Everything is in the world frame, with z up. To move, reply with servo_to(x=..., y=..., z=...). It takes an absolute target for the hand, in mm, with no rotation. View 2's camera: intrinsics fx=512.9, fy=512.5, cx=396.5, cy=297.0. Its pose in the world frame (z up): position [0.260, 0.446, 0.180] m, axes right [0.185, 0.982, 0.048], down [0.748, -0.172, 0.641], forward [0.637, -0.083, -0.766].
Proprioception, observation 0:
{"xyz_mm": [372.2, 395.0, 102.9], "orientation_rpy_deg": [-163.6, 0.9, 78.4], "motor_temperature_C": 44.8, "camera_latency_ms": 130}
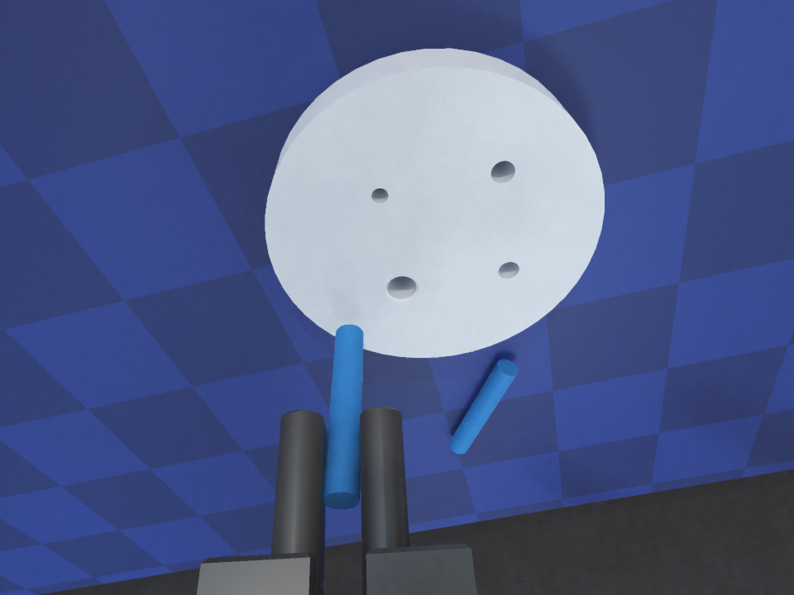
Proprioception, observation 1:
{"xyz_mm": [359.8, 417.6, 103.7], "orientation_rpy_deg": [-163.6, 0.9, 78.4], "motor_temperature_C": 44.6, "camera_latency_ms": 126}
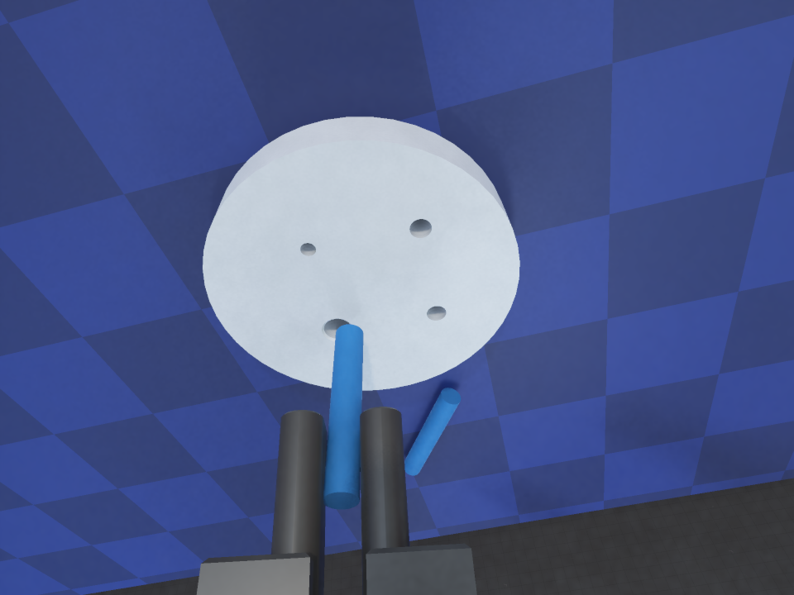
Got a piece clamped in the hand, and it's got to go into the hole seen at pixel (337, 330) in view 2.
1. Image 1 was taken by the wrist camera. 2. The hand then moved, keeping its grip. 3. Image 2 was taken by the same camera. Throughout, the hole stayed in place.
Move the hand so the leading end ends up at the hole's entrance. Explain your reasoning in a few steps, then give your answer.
Now at [359.8, 417.6, 103.7]
Move by [3.9, -5.0, -6.8]
x: 359.8 + 3.9 = 363.7
y: 417.6 - 5.0 = 412.6
z: 103.7 - 6.8 = 96.9
So: servo_to(x=363.7, y=412.6, z=96.9)
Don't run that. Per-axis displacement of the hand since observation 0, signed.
[-12.4, 22.6, 0.8]
